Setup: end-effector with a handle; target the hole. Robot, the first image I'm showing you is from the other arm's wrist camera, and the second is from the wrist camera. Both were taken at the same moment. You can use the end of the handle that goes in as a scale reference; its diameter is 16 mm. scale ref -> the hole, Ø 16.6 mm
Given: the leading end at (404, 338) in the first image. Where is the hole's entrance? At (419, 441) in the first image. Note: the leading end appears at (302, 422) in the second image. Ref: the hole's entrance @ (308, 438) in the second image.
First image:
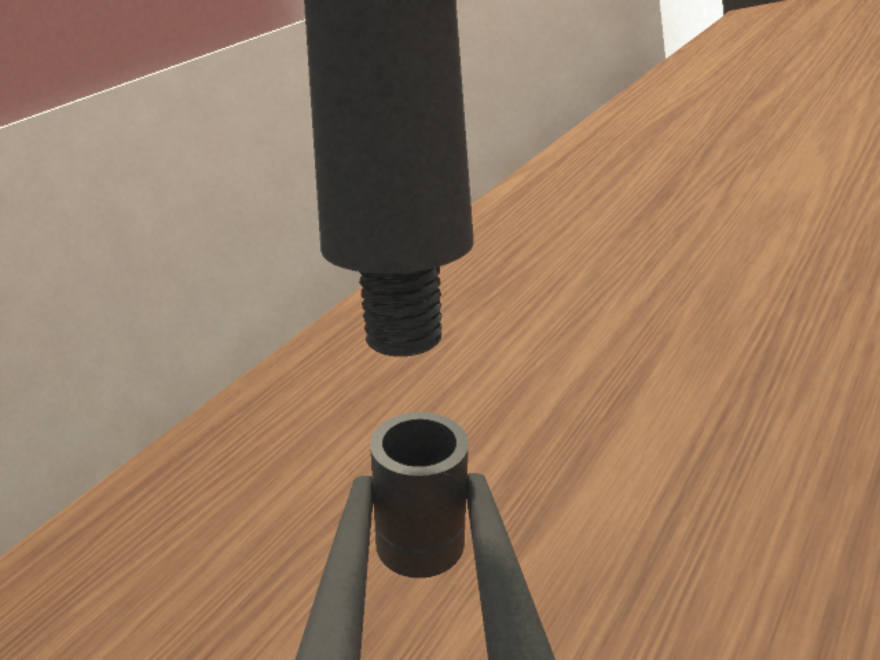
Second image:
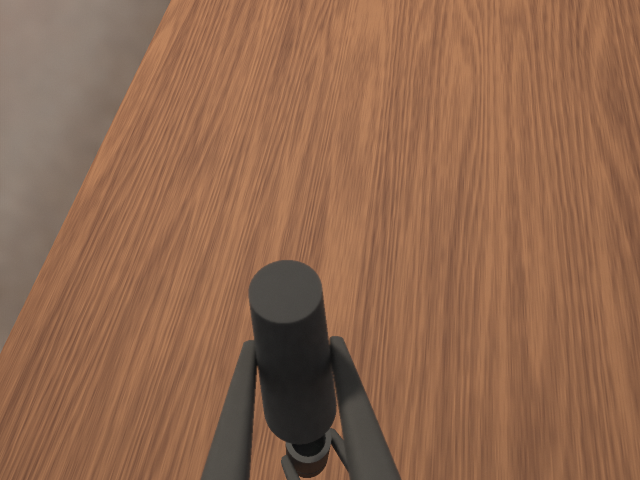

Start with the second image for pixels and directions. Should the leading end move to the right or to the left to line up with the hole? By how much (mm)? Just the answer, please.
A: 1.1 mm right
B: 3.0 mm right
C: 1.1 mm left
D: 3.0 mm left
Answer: B
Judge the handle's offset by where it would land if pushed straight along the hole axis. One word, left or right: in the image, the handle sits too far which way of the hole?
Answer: left
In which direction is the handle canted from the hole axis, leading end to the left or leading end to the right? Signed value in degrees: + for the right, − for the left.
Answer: 3
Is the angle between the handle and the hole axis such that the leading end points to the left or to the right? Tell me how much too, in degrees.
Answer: Right, 3 degrees
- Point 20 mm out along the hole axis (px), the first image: (418, 366)
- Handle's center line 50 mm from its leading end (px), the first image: (386, 77)
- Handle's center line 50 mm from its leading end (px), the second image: (296, 377)
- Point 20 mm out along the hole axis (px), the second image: (309, 425)
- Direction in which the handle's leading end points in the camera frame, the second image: [0.01, 0.61, 0.79]
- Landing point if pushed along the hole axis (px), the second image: (301, 439)
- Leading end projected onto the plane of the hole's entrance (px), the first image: (406, 439)
